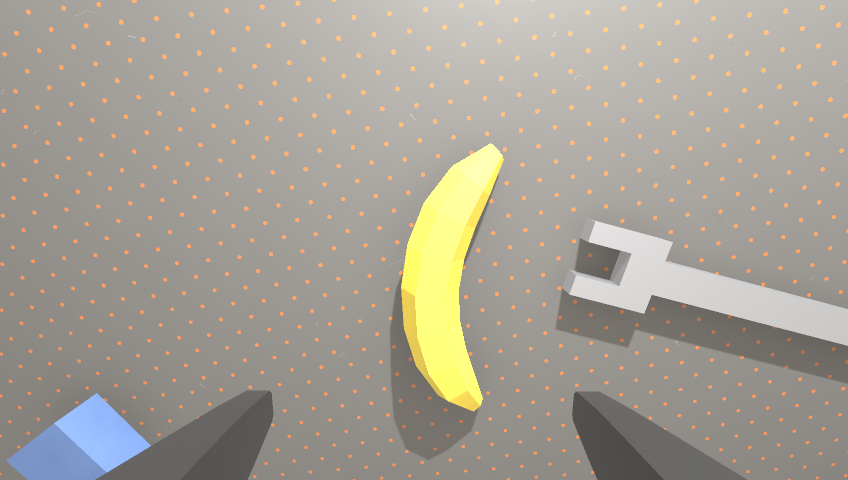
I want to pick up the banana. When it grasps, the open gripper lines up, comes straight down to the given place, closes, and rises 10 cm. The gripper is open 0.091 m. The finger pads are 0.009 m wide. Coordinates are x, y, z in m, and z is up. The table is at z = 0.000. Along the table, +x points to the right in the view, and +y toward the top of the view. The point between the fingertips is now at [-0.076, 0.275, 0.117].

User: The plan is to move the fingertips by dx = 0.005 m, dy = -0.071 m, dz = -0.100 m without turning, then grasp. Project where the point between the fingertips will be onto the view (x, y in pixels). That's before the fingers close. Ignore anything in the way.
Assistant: [431, 407]

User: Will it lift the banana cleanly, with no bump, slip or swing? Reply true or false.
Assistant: false

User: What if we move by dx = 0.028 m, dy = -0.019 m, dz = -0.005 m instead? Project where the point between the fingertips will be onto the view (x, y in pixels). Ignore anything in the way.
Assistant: [510, 447]

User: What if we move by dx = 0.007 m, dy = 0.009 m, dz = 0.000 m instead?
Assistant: [444, 378]

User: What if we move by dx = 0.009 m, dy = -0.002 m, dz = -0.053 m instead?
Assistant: [443, 332]

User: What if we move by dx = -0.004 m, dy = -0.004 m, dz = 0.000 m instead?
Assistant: [411, 414]

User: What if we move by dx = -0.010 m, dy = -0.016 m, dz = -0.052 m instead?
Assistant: [401, 363]

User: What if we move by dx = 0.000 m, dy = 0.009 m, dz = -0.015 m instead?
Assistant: [424, 351]

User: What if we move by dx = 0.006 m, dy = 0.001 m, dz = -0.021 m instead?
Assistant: [441, 365]
